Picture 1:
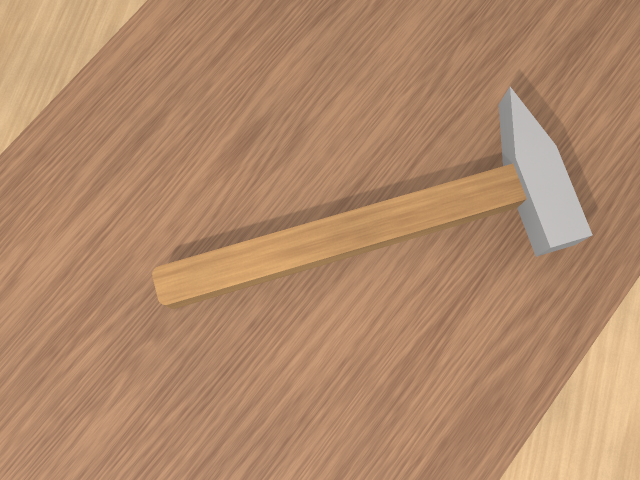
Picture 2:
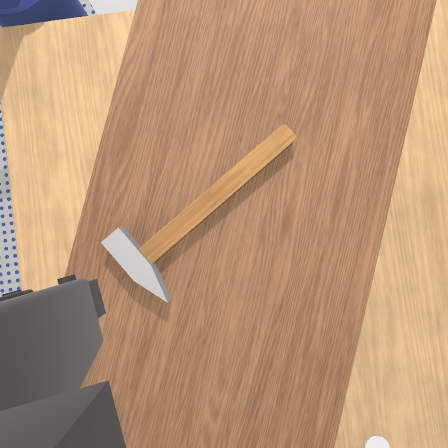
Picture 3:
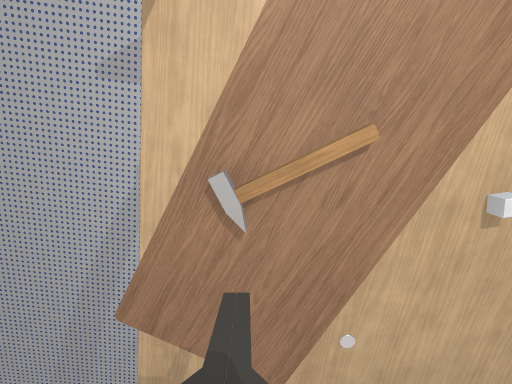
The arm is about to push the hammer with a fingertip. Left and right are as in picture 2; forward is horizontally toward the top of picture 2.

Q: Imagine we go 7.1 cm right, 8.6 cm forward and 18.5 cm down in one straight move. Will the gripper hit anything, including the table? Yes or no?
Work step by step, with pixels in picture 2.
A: Path of the gripper's tip: (85, 300) to (236, 176)
Height above the table: 19.4 cm to 0.9 cm
After 20.8 cm, a finger hits the hammer at (239, 169).
Answer: Yes
